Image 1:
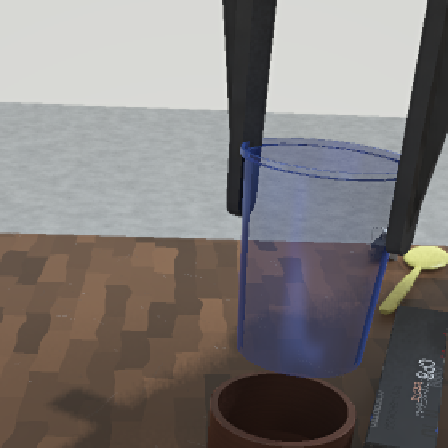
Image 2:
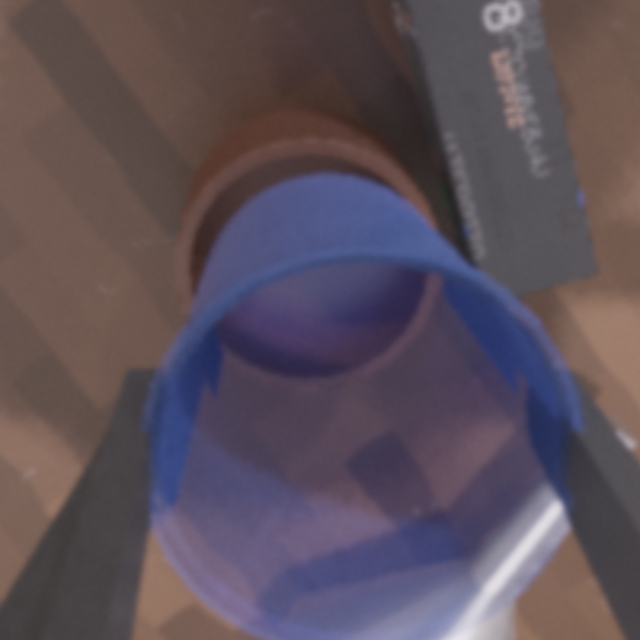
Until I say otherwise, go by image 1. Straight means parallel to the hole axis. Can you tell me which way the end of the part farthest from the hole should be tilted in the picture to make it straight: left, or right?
Left
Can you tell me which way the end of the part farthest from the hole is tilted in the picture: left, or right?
Right
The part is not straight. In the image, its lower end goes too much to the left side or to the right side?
left
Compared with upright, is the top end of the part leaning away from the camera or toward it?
away
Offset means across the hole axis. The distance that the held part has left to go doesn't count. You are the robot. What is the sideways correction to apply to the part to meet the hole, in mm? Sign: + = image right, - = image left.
-3.5 mm
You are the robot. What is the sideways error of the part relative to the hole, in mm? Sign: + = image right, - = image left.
+3.5 mm
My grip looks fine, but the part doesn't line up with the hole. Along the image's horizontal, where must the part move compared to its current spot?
To the left of it.
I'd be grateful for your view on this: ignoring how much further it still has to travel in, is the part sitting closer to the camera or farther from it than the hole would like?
farther
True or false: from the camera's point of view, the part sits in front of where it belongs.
False
